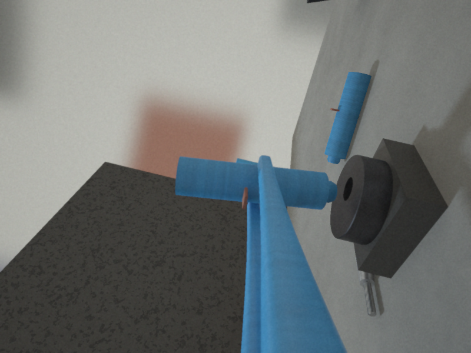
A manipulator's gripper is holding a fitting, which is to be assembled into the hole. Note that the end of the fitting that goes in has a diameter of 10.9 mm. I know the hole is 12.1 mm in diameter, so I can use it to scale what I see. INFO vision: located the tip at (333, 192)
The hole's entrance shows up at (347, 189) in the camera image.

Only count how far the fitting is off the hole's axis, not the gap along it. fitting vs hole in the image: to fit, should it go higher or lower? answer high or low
high

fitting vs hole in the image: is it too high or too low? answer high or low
low

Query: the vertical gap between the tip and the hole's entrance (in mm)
6.7 mm

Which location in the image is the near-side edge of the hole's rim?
(351, 189)

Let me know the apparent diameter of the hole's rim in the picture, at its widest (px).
24 px

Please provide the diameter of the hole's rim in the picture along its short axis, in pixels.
8 px

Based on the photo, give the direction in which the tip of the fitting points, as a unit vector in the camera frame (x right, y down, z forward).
[0.99, 0.11, 0.07]

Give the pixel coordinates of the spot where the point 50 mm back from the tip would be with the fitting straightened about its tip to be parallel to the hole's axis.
(234, 168)

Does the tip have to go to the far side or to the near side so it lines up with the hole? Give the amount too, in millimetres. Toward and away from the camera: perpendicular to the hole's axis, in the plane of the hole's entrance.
Far side, 1.2 mm

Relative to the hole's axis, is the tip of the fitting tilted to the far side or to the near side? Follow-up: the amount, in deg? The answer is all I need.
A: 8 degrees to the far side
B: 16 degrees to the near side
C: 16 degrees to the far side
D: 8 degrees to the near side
A

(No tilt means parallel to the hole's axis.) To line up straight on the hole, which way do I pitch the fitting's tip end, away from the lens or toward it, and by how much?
Toward the lens, 8°

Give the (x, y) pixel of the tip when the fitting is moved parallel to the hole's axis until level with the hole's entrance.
(347, 195)

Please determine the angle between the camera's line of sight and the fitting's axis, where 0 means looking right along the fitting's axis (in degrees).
68 degrees

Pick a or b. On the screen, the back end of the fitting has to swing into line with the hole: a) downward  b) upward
b

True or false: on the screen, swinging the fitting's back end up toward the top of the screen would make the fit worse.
False
